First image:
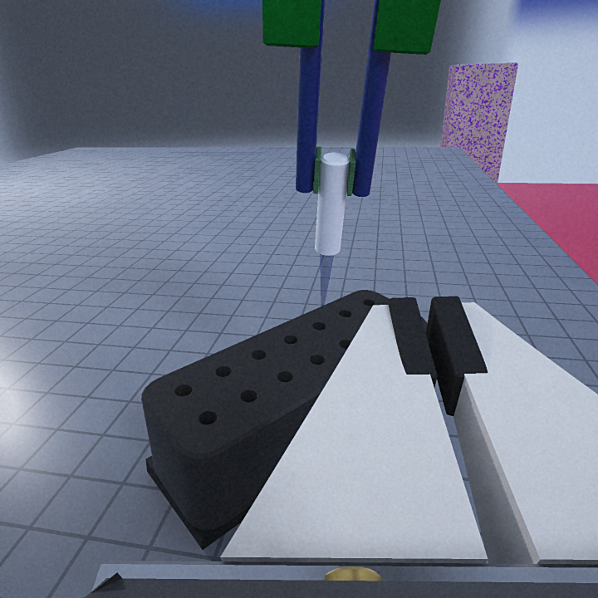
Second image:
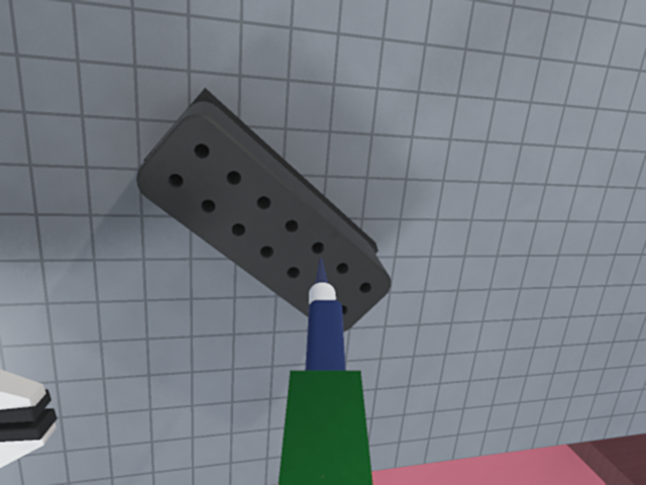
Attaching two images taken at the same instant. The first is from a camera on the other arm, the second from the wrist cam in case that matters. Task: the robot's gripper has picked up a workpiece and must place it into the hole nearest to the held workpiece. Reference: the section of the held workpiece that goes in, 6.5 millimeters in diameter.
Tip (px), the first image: [322, 308]
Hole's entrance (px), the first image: [319, 326]
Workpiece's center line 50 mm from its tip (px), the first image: [330, 217]
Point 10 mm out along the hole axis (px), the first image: [320, 309]
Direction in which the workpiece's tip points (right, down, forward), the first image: [-0.03, 0.77, 0.64]
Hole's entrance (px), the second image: [317, 248]
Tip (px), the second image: [320, 258]
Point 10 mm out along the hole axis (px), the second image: [321, 256]
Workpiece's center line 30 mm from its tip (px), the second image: [321, 288]
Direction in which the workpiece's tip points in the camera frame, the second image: [-0.02, -0.41, 0.91]
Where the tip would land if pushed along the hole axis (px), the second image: [317, 249]
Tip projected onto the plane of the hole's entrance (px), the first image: [320, 326]

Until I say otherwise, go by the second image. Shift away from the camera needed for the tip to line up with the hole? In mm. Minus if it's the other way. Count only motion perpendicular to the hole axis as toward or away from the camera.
-0.6

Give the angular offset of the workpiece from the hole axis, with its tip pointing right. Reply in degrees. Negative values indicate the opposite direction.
8

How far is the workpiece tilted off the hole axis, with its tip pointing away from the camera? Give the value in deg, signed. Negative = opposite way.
3

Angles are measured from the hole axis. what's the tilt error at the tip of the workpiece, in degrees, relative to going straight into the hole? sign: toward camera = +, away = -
-3°
